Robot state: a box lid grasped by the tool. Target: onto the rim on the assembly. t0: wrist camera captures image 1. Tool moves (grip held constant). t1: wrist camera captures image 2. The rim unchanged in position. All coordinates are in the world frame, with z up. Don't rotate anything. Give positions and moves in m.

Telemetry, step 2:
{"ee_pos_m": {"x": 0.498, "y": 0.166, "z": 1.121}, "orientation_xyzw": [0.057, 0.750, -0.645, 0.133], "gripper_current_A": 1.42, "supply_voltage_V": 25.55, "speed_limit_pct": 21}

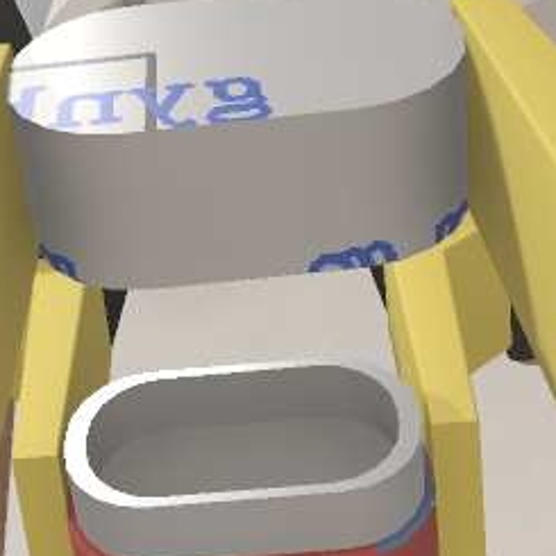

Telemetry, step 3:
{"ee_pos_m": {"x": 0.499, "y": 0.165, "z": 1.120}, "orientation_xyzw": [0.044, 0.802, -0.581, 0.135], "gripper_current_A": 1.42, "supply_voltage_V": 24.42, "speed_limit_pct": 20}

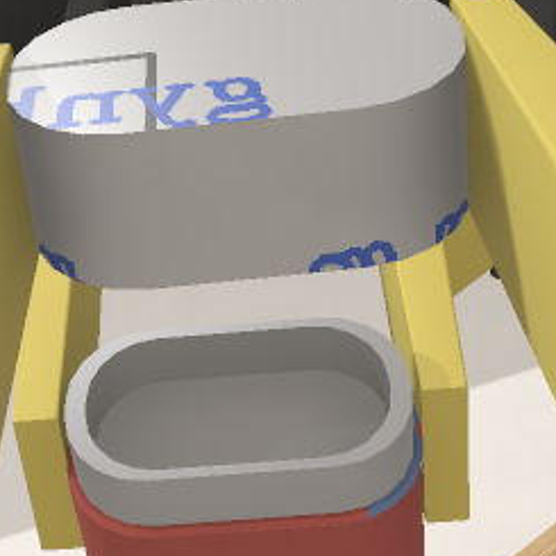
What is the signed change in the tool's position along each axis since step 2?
{"x": 0.001, "y": -0.001, "z": -0.001}
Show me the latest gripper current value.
1.42 A
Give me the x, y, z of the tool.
{"x": 0.499, "y": 0.165, "z": 1.120}
